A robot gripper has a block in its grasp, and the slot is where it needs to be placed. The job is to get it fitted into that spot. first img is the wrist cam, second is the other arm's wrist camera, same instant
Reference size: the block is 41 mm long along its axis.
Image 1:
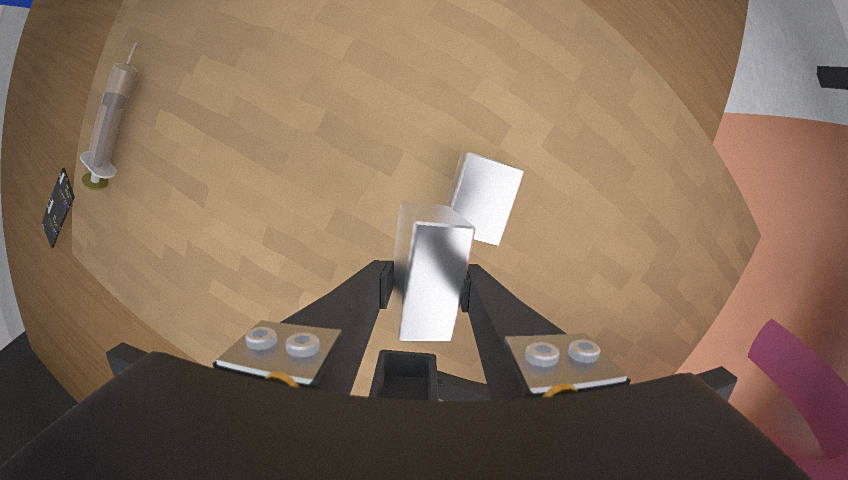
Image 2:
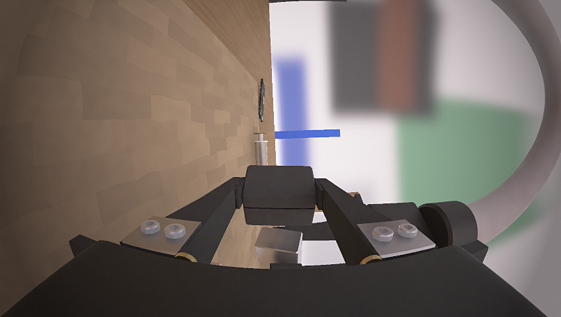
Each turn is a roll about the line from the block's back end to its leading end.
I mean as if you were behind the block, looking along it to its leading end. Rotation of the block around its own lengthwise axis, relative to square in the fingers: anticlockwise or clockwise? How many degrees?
anticlockwise, 13 deg
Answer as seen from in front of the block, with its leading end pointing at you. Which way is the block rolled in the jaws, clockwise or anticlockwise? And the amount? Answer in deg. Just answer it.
clockwise, 13 deg
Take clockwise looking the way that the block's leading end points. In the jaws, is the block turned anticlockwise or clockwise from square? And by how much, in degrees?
anticlockwise, 13 deg
